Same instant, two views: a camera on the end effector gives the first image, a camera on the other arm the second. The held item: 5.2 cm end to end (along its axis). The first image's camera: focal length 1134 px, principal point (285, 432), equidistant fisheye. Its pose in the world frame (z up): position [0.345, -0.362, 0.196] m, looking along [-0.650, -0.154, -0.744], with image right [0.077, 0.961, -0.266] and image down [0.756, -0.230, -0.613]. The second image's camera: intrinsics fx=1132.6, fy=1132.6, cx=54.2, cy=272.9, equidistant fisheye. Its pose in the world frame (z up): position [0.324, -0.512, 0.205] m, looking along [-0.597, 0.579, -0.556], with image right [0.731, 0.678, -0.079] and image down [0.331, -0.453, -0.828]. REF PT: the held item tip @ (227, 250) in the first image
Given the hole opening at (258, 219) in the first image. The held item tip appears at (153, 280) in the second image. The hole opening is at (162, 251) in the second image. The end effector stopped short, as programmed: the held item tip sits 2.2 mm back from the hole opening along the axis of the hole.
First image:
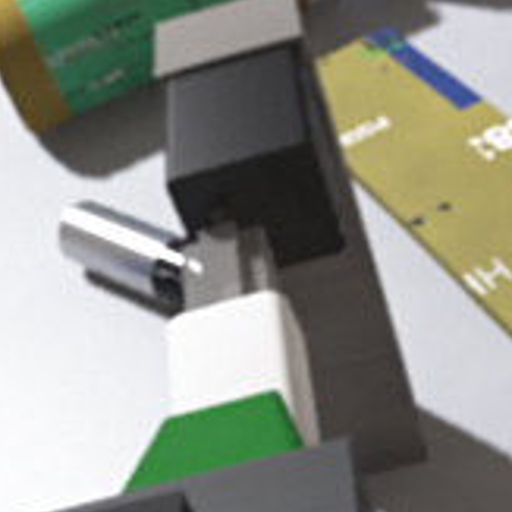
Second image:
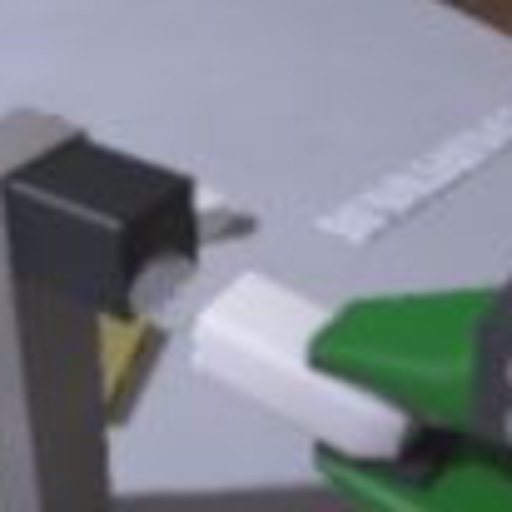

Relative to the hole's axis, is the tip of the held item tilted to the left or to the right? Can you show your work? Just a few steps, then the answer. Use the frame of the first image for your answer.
Tip at (227, 250)
20 mm back along its center line: (239, 360)
If it were straight, that would be at (233, 350)
The difference has a component of 5.0 px to the right
At about 7.66 px/mm, that's 5.0 / 7.66 = 0.7 mm
Its rear end leans asin(0.7 / 20) = 2° that way, so its tip points to the left
Answer: Left

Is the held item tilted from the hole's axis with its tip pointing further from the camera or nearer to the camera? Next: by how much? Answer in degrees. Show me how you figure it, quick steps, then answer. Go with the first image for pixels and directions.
If it were straight, the held item would be seen about 40° from end-on
It's seen about 46° from end-on
Its rear end leans 46 - 40 = 6° further from the camera, so its tip points nearer to the camera
Answer: Nearer, 6°

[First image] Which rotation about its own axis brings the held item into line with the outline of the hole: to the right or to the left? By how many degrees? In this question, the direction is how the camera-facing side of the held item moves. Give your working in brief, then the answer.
Across its tip, its midline runs from (189, 261) to (266, 239)
Matched to the hole, that would run from (188, 261) to (266, 239)
So it's rolled about 1° to the left
Answer: Right, 1°

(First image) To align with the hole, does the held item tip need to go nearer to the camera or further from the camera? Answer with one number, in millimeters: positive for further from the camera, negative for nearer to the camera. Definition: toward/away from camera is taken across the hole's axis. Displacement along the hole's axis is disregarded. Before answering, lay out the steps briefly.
The first image: tip at (227, 250), hole at (258, 219)
The second image: tip at (153, 280), hole at (162, 251)
Let g be the gap along the axis, d the offset away from the first image's camera, and s the offset to the right in the first image
s ≈ -4.7 mm
In the first image it looks 4.0 mm out along the axis: 0.62 g + 0.78 d + 0.02 s = 4.0
In the second image it looks 5.3 mm across the axis (down is positive): 0.9 d - 0.45 s = 5.3
Solving: g = 2.2 mm, d = 3.5 mm
Answer: -3.5
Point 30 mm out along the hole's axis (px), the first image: (272, 372)
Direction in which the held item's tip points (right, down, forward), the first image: [-0.11, -0.82, 0.57]
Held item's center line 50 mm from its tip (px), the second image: (404, 416)
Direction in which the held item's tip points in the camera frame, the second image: [-0.74, -0.42, 0.53]
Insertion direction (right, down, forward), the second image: [-0.73, -0.33, 0.60]
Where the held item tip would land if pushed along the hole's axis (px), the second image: (143, 276)
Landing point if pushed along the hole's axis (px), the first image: (226, 240)

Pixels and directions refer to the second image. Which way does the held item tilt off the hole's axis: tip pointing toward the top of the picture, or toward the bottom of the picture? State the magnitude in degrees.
Up, 4°

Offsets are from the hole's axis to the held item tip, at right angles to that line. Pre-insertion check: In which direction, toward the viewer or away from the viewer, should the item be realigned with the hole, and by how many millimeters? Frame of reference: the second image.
Away from the viewer, 2.6 mm

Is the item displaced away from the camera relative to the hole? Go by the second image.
No

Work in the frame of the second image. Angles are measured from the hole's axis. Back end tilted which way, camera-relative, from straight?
Away from the camera.
